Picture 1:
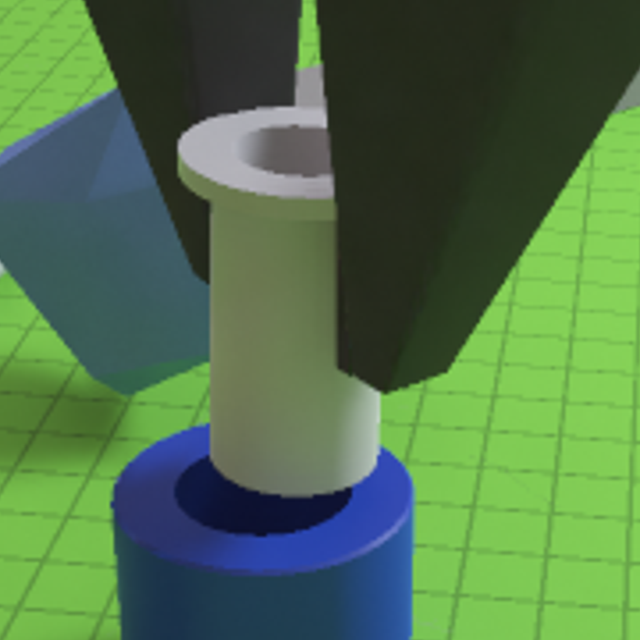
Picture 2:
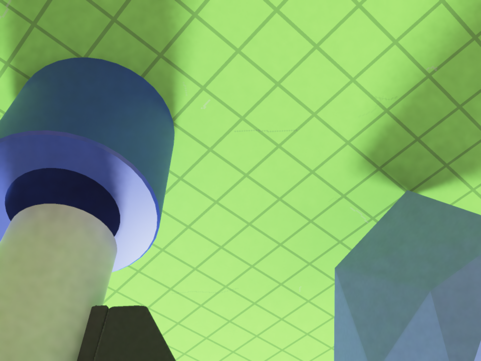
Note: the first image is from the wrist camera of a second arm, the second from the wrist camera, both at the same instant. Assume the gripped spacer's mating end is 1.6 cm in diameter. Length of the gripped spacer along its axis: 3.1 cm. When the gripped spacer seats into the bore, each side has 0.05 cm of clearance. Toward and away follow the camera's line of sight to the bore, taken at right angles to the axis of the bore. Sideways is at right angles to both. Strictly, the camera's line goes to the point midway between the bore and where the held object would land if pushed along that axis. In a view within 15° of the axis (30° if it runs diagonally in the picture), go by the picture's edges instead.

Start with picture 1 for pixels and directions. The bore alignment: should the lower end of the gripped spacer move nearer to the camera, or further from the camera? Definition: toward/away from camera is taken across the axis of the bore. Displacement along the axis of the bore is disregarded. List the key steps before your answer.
Picture 1: leading end at [294, 452], bore at [264, 488]
Picture 2: leading end at [63, 243], bore at [63, 213]
Let g be the gap along the axis, d the offset away from picture 1's camera, and s the offset to the right in picture 1
s ≈ 2.9 mm
In picture 1 it looks 3.4 mm out along the axis: 0.85 g + 0.52 d = 3.4
In picture 2 it looks 1.6 mm across the axis (right is positive): 1.0 d - 0.06 s = 1.6
Solving: g = 2.9 mm, d = 1.8 mm
Final answer: nearer

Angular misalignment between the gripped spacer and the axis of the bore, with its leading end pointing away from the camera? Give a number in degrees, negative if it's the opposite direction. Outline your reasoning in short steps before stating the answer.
If it were straight, the gripped spacer would be seen about 60° from end-on
It's seen about 60° from end-on
Its tail end leans 60 - 60 = 0°
Final answer: 0

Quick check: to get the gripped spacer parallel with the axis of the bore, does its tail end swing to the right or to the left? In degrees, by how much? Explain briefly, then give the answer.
Leading end at [294, 452]
30 mm back along its center line: [303, 156]
If it were straight, that would be at [289, 156]
The difference has a component of 13.8 px to the right
At about 11.48 px/mm, that's 13.8 / 11.48 = 1.2 mm
Its tail end leans asin(1.2 / 30) = 2° that way, so its leading end points to the left
Final answer: 2° left

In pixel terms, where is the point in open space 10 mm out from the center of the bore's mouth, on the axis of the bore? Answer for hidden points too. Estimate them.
[261, 396]

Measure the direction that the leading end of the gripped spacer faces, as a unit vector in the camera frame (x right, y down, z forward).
[-0.08, 0.86, 0.50]

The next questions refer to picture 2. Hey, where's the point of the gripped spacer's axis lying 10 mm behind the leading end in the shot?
[42, 297]

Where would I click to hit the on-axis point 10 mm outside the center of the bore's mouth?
[43, 262]

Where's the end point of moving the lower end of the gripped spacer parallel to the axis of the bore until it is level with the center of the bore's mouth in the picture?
[68, 230]

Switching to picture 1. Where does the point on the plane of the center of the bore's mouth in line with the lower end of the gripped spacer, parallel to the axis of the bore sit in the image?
[294, 477]
